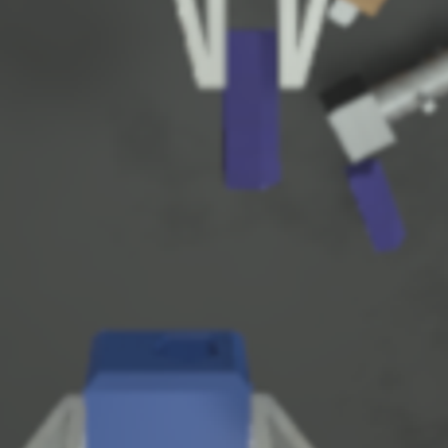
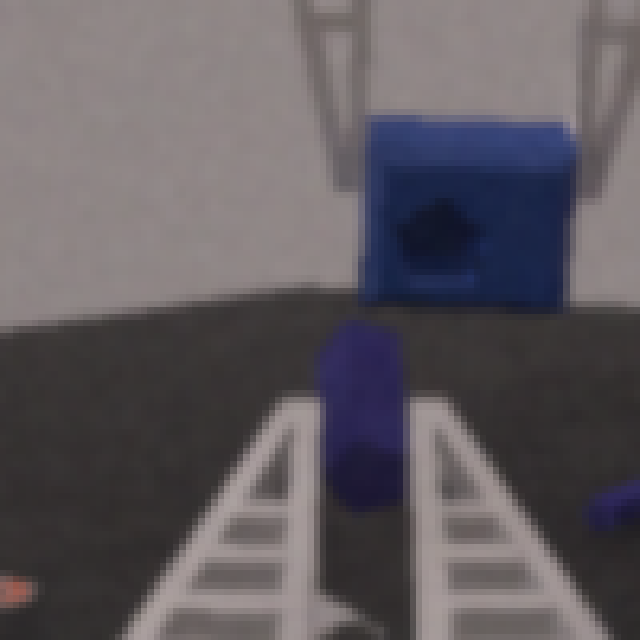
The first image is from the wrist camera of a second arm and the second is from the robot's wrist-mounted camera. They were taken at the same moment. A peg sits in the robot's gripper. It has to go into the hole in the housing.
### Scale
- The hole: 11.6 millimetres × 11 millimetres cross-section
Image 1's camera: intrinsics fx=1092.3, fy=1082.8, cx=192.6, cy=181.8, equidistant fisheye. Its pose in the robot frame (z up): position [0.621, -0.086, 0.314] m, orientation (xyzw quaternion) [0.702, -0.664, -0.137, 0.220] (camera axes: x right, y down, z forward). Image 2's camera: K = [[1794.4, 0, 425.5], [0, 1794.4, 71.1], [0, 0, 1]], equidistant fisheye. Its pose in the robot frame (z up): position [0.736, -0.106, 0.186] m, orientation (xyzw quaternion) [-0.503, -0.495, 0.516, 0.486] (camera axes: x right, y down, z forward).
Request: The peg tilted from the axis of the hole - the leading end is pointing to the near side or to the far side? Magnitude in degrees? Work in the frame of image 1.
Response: Near side, 6°
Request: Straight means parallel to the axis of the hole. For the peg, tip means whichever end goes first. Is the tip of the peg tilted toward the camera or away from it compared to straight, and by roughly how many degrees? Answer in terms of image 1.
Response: Toward the camera, 6°
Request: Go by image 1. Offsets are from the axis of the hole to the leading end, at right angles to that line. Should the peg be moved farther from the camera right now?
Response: No
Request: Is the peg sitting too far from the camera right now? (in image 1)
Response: Yes
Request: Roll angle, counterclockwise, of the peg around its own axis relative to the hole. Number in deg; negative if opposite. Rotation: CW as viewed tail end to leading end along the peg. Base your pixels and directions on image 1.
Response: 20
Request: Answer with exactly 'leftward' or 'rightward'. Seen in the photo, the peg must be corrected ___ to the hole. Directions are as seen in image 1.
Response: leftward
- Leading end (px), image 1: [249, 184]
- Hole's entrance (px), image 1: [188, 347]
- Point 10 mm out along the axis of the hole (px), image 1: [188, 294]
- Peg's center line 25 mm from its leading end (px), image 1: [246, 38]
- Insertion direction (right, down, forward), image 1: [-0.01, 0.96, 0.27]
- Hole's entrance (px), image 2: [441, 244]
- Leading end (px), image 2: [361, 354]
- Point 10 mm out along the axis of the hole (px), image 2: [445, 270]
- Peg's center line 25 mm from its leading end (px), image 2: [368, 470]
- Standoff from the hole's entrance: 28.5 mm
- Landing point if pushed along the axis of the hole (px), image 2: [360, 271]
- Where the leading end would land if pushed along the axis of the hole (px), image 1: [245, 337]
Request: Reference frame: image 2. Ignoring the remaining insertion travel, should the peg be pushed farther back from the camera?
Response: No.
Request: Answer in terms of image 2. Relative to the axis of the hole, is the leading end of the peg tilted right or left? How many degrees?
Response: Left, 1°
